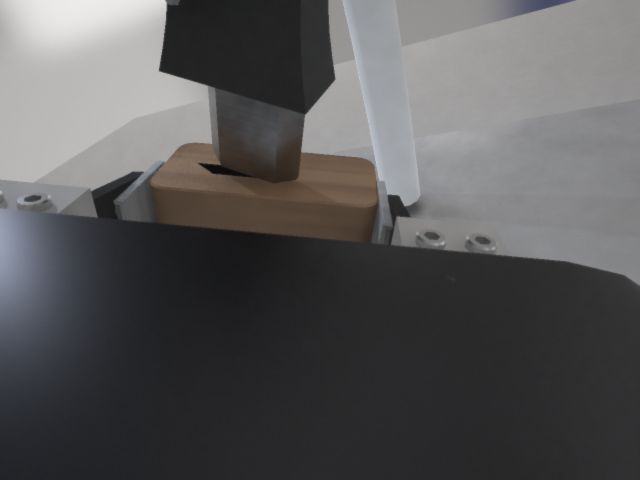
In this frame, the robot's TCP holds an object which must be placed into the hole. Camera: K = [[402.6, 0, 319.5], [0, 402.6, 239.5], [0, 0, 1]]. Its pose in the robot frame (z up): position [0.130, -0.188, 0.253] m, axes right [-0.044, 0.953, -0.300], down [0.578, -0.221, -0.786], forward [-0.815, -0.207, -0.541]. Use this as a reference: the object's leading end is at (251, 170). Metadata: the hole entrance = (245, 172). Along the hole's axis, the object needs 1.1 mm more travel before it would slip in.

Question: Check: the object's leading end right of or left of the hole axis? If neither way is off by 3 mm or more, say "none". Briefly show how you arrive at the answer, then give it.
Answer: Tip at (251, 170), hole at (245, 172)
Gap along the axis ≈ 1.1 mm
Pushed straight in, it lands at (251, 174)
Its miss has a component of 5.1 px right
Scale that way ≈ 4.12 px/mm
Offset = 5.1 / 4.12 = 1.2 mm
Answer: none
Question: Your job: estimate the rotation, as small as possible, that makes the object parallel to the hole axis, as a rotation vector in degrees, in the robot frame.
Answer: [3, -9, 4]
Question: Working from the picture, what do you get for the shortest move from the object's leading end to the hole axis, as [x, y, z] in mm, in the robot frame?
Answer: [-1.2, -1.4, 0.6]
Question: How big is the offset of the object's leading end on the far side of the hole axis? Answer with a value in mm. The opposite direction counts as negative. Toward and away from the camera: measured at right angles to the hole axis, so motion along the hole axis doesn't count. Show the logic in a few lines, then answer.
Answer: Tip at (251, 170), hole at (245, 172)
Gap along the axis ≈ 1.1 mm
Pushed straight in, it lands at (251, 174)
Its miss has a component of 2.7 px closer to the camera
Scale that way ≈ 1.82 px/mm
Offset = 2.7 / 1.82 = 1.5 mm
Answer: -1.5
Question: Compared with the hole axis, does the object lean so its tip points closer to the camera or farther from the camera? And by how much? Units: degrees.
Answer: 10 degrees farther
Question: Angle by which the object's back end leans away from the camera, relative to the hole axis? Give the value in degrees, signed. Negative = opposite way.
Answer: -10
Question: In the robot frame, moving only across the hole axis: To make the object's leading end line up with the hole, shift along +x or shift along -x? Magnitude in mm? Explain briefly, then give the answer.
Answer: Move right ≈ -1.2 mm, along [-0.20, 0.91, -0.36]
Move farther from the camera ≈ 1.5 mm, along [-0.98, -0.19, 0.07]
x: -1.2 × -0.2 + 1.5 × -0.98 = -1.2 mm
Answer: 1.2 mm -x
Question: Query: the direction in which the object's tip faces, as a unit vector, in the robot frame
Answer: [-0.17, -0.42, -0.89]
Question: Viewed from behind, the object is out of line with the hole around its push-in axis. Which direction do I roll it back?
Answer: Counterclockwise
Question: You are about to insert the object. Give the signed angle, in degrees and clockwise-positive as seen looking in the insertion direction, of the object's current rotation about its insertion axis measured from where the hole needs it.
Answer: +16°
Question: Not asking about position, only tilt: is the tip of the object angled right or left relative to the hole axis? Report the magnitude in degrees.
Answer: 1 degree left
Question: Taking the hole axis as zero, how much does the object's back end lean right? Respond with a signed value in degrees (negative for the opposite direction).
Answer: 1
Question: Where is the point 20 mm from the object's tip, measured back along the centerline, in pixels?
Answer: (251, 91)
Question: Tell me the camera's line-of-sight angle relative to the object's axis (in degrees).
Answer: 54
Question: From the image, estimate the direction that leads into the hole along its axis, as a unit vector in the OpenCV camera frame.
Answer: [-0.07, 0.81, 0.58]
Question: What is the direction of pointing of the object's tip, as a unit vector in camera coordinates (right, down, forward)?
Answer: [-0.12, 0.70, 0.71]
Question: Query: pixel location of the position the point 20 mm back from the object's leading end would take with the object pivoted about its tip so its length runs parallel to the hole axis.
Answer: (248, 85)
